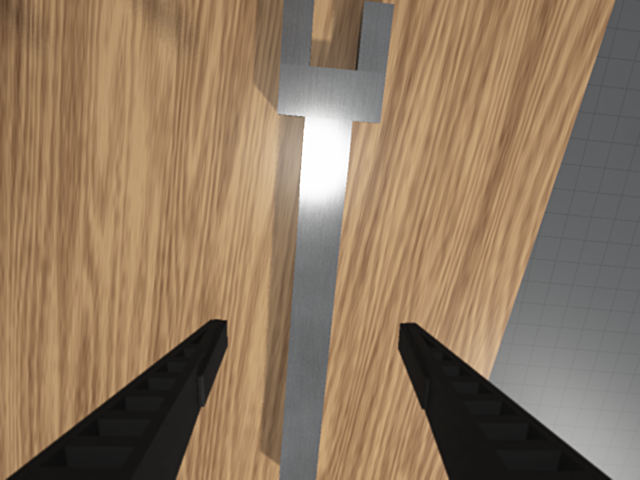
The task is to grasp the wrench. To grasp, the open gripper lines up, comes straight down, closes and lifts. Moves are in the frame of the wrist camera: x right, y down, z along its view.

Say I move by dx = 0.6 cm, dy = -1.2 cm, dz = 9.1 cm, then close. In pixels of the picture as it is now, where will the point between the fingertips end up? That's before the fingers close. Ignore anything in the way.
(326, 276)

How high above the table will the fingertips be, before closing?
0.8 cm

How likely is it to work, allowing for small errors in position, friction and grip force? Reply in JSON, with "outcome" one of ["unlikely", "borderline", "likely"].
{"outcome": "likely"}

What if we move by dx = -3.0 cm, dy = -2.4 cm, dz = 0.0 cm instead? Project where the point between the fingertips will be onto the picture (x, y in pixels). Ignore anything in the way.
(227, 264)

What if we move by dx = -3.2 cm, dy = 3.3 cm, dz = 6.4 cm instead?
(251, 371)

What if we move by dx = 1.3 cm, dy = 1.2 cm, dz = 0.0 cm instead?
(351, 368)

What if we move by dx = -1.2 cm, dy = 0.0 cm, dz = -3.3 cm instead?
(265, 362)
